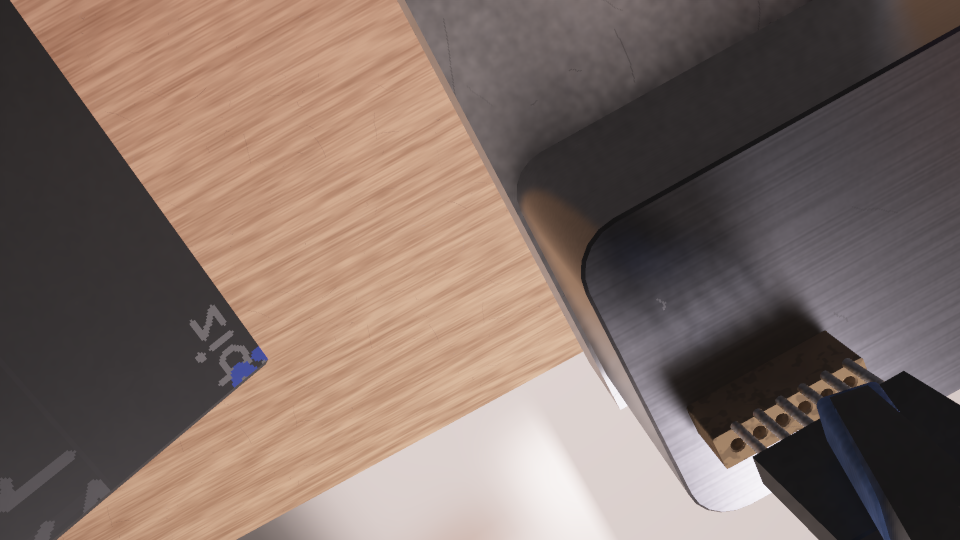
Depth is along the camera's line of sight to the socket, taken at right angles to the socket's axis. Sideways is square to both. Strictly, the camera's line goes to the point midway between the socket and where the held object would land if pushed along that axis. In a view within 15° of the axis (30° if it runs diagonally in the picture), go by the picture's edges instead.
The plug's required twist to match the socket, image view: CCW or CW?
CCW

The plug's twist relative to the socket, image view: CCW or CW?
CW

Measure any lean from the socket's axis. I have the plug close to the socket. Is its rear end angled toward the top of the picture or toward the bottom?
Top

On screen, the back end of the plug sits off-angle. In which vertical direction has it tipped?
Up

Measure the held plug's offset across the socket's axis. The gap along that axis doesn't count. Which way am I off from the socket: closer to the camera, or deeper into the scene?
Closer to the camera.

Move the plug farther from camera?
Yes

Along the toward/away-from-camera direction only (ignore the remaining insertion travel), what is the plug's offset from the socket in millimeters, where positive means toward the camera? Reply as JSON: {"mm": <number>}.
{"mm": 3.5}

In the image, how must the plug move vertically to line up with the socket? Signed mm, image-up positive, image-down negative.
-1.7 mm

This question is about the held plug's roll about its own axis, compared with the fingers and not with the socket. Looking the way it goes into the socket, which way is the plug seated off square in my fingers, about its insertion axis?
Counterclockwise
